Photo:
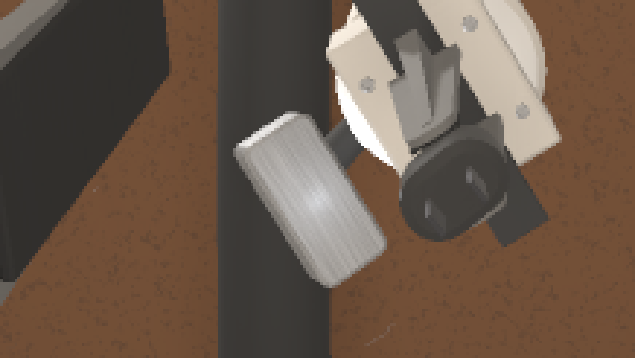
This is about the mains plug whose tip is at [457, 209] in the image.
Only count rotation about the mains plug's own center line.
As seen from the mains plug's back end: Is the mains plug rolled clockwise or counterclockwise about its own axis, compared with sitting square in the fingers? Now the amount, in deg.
7 deg clockwise
